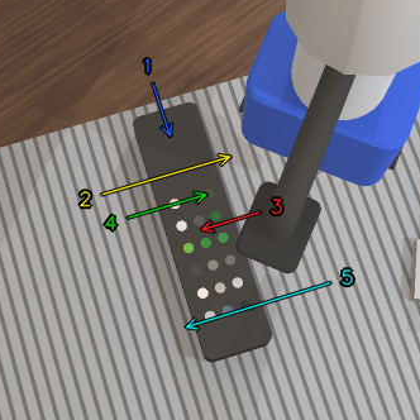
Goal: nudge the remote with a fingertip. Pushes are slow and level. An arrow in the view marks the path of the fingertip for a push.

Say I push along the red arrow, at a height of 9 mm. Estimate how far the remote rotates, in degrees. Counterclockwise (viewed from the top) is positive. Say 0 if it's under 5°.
0
